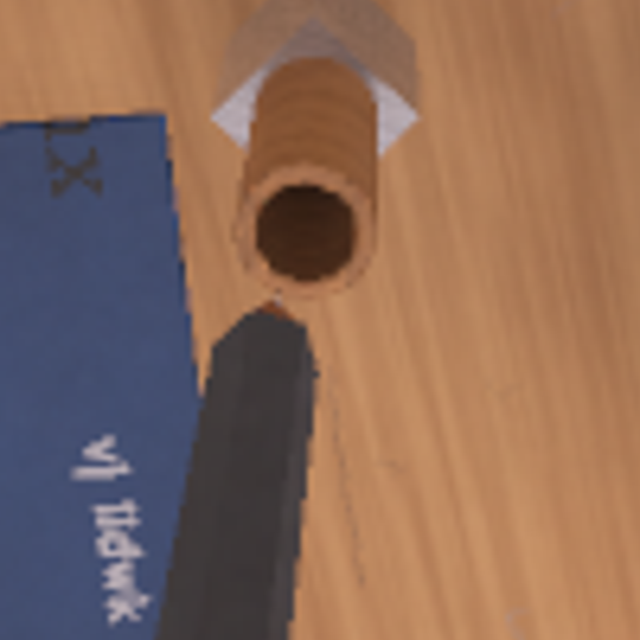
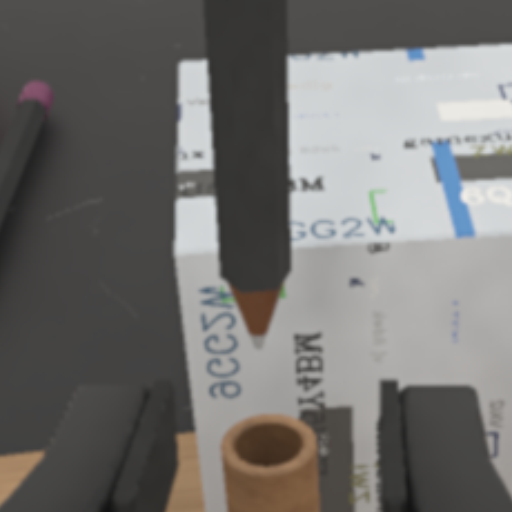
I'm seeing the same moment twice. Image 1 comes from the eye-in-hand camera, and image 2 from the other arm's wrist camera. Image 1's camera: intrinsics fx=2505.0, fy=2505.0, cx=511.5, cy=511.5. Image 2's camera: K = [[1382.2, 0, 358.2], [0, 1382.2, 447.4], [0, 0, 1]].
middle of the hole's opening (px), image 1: x=305, y=234
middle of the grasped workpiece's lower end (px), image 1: x=274, y=302
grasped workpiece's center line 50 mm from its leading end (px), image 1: x=234, y=570
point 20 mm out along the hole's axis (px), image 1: x=299, y=308
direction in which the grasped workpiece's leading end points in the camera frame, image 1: [-0.02, -0.46, 0.89]
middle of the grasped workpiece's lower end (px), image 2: x=258, y=347
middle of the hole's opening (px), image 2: x=268, y=442
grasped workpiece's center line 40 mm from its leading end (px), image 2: x=248, y=73
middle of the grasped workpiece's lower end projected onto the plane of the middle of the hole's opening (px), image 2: x=266, y=452
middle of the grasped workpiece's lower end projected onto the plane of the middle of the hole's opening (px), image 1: x=282, y=234
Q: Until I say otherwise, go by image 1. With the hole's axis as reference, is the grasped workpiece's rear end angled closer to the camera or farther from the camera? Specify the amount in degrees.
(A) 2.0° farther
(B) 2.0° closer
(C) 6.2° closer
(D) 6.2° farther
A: A
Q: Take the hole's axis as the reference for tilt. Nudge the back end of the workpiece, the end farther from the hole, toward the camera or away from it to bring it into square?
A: Toward the camera
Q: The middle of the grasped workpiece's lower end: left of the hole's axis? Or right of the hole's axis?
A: left
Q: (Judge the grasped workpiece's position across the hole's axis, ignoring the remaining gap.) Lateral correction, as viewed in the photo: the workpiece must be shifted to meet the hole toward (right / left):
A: Right
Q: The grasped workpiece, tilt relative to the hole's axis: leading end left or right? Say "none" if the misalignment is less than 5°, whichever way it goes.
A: none
